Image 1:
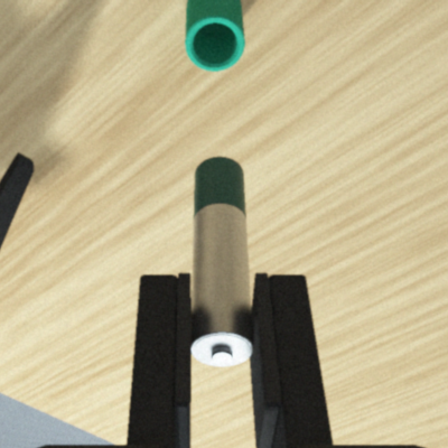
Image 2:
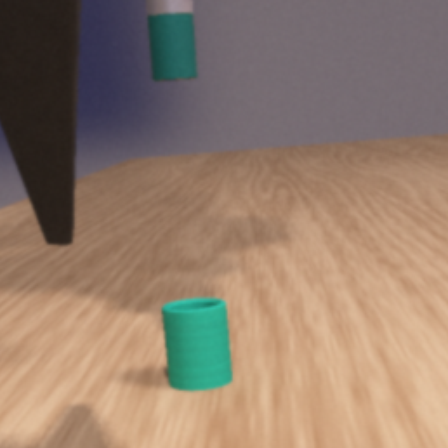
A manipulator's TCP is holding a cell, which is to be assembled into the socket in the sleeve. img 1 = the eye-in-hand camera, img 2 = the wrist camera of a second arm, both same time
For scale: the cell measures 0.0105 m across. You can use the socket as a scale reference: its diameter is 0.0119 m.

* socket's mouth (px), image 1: (215, 45)
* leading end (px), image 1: (219, 174)
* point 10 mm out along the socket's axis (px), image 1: (215, 65)
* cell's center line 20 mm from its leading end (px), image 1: (220, 244)
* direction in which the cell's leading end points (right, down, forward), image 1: [0.01, -0.77, 0.64]
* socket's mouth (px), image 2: (193, 303)
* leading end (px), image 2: (175, 80)
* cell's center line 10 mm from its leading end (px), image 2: (171, 34)
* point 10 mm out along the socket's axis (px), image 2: (190, 263)
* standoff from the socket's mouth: 52.6 mm
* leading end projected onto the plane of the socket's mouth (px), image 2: (195, 304)
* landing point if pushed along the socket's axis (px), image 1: (215, 47)
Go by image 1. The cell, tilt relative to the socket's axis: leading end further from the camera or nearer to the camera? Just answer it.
nearer
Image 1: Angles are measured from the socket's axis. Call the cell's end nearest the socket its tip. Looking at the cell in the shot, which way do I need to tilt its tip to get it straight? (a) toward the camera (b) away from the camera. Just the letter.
b
